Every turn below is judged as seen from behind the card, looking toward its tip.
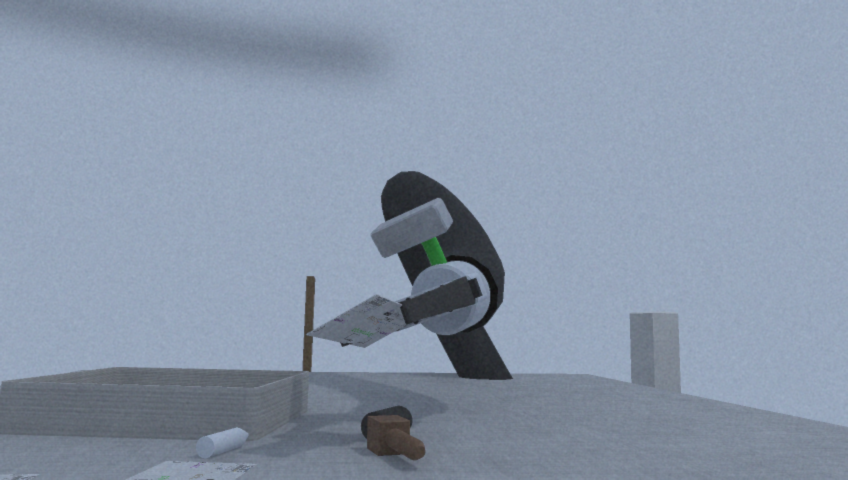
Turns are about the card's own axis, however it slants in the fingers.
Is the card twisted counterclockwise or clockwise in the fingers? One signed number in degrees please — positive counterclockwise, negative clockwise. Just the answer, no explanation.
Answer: -11.9
